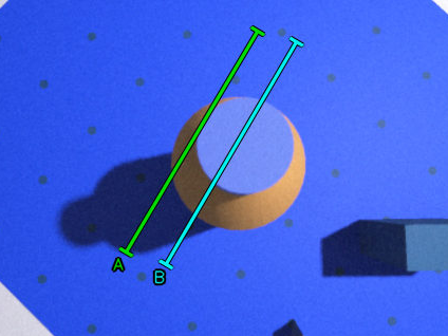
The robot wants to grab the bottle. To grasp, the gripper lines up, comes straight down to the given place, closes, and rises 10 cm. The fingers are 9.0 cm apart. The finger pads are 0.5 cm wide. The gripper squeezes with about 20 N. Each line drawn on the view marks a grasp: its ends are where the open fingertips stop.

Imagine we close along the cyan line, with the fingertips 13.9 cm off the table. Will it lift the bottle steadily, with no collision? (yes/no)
yes
